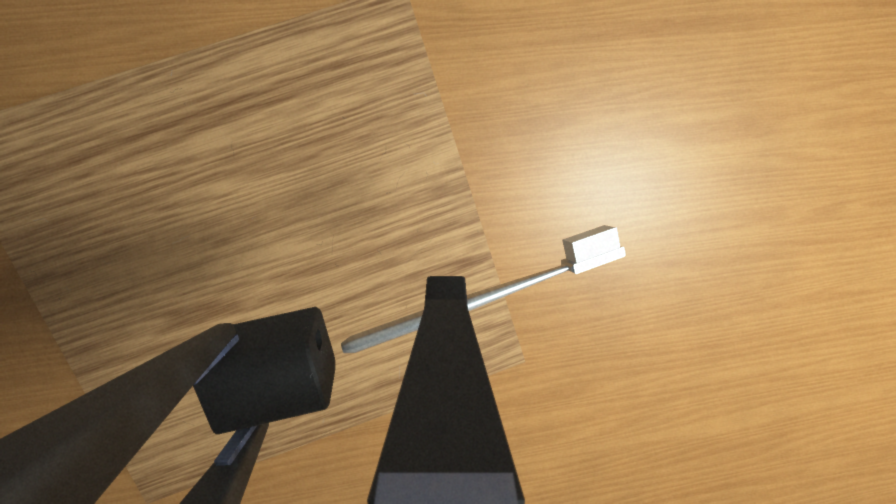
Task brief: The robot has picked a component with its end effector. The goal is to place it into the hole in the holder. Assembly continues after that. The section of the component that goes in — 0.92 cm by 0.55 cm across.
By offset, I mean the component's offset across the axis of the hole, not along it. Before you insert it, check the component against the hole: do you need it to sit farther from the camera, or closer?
Closer
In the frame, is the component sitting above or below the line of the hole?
Below
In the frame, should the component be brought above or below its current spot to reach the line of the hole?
Above
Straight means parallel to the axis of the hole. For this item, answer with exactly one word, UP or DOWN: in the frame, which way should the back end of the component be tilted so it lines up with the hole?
DOWN
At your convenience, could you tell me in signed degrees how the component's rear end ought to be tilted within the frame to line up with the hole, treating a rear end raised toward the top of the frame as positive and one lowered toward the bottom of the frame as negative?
-7.3°
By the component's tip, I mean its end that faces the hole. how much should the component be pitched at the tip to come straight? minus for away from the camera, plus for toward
-5.2°
